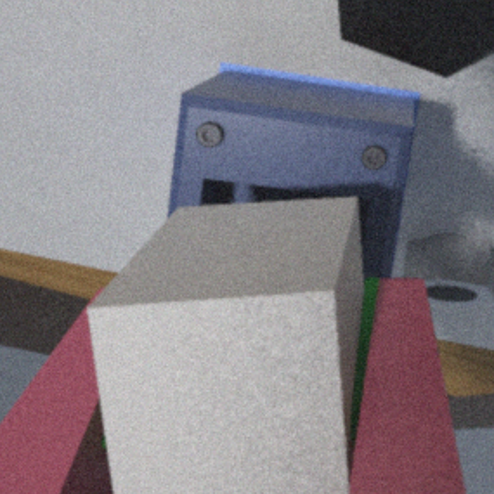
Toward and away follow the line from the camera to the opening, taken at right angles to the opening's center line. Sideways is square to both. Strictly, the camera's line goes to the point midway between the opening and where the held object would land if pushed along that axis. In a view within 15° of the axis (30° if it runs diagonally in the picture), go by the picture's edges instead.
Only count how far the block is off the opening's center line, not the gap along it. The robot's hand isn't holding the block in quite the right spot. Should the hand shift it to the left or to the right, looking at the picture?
It should shift it to the left.
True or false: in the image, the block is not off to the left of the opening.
True
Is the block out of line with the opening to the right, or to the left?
right
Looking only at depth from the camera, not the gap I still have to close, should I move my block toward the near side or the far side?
Toward the far side.
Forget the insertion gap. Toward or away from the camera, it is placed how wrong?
Too much toward the camera
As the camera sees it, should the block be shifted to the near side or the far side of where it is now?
the far side
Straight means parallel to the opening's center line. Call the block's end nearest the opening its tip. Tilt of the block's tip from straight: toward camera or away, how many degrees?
Toward, 2°
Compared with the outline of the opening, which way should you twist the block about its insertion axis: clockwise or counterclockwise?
Twist it clockwise.
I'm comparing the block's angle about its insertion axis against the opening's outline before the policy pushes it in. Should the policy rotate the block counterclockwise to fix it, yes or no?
No.
